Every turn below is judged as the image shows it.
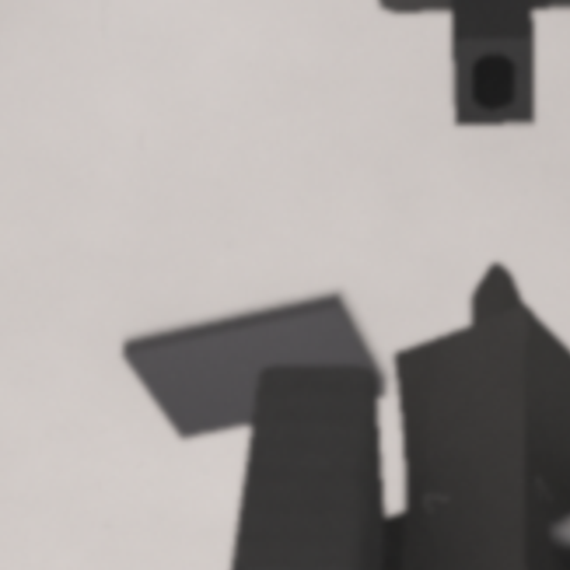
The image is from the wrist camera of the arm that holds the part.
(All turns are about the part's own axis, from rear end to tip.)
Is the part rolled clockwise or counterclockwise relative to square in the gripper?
counterclockwise

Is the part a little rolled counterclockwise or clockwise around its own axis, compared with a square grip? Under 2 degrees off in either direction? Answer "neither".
counterclockwise
